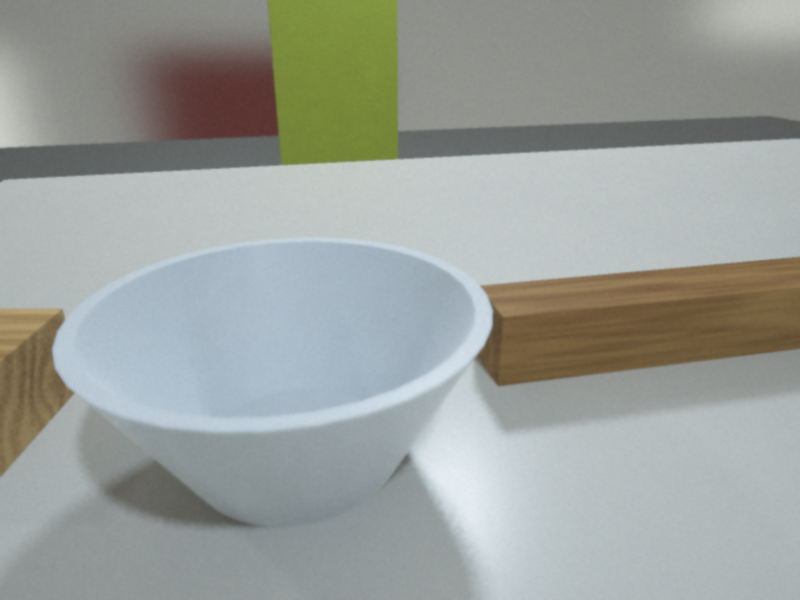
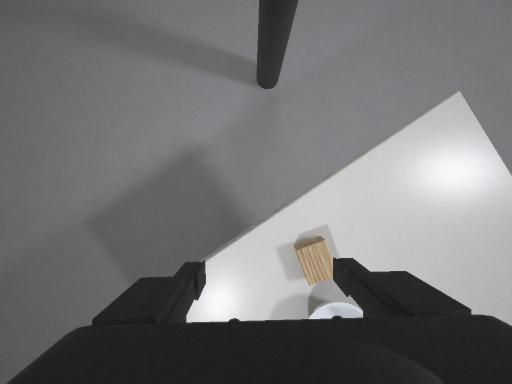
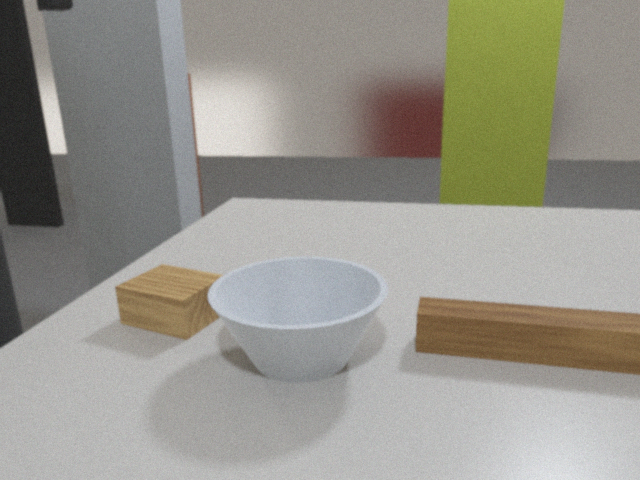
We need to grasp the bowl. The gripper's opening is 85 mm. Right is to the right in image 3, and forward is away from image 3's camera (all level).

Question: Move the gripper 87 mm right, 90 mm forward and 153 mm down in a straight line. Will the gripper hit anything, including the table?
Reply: No
